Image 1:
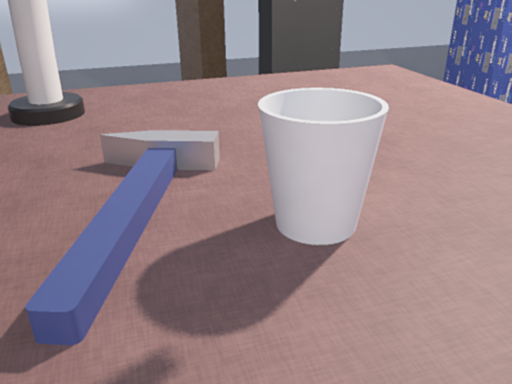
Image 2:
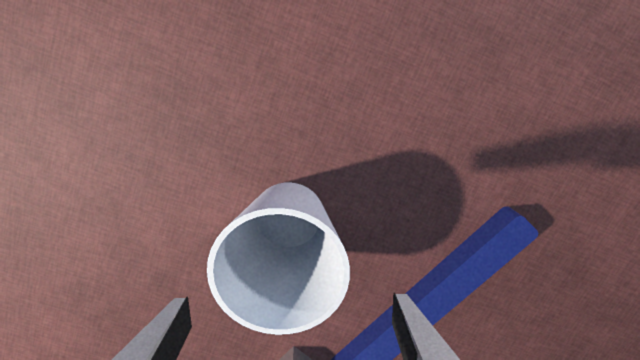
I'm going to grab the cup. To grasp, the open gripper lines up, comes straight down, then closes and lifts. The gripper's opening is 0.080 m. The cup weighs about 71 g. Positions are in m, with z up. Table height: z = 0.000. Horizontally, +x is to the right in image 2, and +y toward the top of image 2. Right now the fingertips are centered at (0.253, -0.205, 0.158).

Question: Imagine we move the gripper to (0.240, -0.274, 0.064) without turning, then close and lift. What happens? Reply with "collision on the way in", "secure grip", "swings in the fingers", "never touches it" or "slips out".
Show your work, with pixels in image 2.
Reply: Open fingertips: (225, 312) and (340, 310)
Their height above the table: 0.064 m
Way in: clear.
The fingers overlap it by 0.027 m from their tips.
They meet a corner or a slope.
That's too steep for friction to hold.
Answer: slips out
